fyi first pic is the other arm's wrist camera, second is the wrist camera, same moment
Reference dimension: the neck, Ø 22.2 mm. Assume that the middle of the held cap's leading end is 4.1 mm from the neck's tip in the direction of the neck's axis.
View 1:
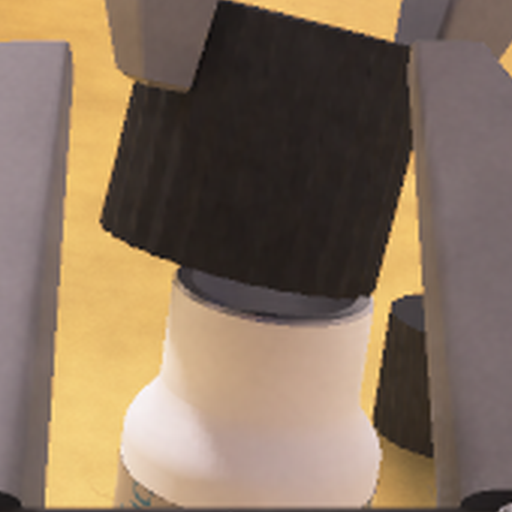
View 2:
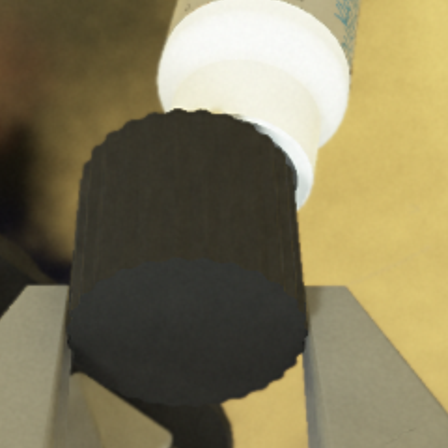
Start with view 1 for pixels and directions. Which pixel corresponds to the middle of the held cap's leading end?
(237,255)

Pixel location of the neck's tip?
(274,284)

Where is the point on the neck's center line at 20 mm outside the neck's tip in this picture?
(299,107)

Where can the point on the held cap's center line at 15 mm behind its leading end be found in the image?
(272,118)

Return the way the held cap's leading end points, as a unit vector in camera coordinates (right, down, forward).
[-0.24, 0.96, 0.10]

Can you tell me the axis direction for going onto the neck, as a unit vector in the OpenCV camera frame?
[-0.13, 0.96, 0.25]

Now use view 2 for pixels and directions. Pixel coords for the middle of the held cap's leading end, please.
(187,193)

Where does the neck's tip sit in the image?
(233,176)

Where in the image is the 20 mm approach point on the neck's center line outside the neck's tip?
(210,285)

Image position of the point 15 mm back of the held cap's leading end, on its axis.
(187,274)

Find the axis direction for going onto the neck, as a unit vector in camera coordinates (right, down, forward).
[0.18, -0.81, 0.56]

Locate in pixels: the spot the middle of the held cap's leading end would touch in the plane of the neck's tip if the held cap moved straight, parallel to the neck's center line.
(192,173)

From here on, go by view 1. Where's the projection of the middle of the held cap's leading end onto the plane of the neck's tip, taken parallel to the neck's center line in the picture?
(232,291)

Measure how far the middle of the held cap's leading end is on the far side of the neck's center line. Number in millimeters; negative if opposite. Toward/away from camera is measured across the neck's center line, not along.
-4.1

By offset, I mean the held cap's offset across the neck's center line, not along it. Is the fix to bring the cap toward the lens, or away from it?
Away from the lens, 4.1 mm.

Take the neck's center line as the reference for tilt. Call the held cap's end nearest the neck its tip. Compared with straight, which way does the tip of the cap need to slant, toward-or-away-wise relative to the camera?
Away from the camera

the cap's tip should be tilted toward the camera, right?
no

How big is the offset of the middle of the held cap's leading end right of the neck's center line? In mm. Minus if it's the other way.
-4.4

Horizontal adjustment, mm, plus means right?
4.4 mm

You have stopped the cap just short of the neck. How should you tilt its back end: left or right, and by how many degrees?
Left, 6°

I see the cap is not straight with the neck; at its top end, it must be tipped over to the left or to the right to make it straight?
It must be tipped to the left.

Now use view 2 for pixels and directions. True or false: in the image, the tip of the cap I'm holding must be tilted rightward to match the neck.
True

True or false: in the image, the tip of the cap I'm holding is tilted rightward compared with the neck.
False
